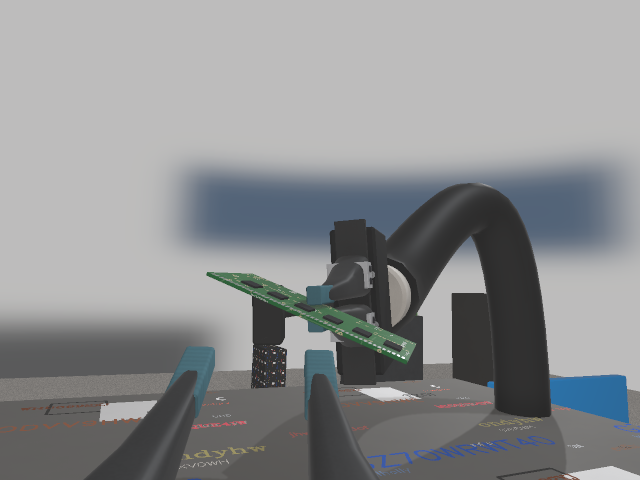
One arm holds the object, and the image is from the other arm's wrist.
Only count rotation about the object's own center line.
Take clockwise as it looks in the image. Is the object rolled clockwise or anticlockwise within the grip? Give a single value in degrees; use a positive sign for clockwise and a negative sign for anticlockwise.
25

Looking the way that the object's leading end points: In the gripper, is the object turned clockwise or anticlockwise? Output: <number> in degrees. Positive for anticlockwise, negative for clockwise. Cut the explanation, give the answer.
25
